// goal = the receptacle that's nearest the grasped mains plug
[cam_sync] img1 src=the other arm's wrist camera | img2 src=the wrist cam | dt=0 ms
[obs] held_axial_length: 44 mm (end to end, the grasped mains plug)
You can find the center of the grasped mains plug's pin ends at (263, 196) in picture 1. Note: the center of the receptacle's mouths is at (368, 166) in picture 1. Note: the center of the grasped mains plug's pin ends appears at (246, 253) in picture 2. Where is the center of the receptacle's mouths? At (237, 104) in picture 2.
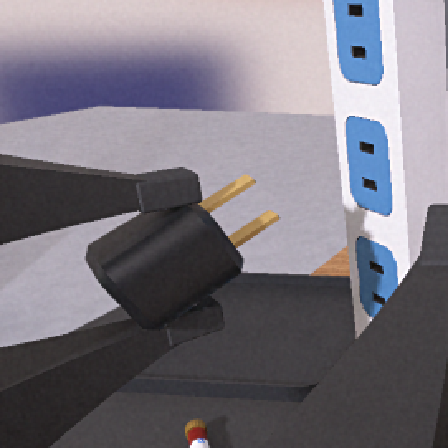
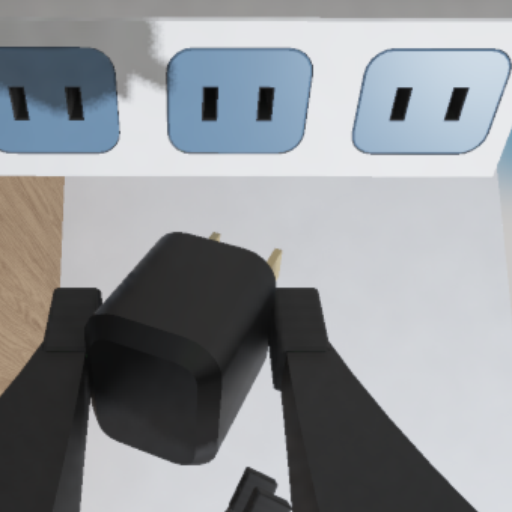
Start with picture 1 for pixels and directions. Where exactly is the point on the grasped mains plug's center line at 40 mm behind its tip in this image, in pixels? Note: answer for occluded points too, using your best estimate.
(129, 283)
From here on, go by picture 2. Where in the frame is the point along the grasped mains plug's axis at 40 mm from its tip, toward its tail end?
(155, 387)
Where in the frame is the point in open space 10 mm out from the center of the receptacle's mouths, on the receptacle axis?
(240, 126)
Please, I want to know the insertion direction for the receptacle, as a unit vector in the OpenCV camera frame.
[0.00, -0.71, 0.70]
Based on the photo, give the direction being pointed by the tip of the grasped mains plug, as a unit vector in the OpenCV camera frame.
[0.41, -0.58, 0.70]
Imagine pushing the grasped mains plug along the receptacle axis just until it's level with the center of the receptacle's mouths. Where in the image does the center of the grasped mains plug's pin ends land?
(235, 142)
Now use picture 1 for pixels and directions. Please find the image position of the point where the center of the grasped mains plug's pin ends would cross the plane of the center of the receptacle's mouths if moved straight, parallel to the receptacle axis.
(385, 170)
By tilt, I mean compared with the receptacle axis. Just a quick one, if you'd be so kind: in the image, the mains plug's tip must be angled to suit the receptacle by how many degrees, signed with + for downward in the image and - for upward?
+22°
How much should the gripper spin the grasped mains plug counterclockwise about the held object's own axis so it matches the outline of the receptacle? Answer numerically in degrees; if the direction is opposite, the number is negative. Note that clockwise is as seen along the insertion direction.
0
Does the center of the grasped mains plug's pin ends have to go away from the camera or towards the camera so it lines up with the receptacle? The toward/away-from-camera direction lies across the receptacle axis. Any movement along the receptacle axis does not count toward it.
Away
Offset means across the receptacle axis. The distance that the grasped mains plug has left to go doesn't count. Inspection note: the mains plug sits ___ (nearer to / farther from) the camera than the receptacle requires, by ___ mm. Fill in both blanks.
Nearer to, 10 mm
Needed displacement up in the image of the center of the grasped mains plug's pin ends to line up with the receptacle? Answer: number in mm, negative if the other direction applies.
3
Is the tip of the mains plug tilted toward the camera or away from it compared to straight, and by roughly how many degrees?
Toward the camera, 12°
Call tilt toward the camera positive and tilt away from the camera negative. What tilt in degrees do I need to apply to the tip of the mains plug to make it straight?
-12°
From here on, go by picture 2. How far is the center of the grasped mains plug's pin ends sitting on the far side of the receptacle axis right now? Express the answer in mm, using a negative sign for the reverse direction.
10
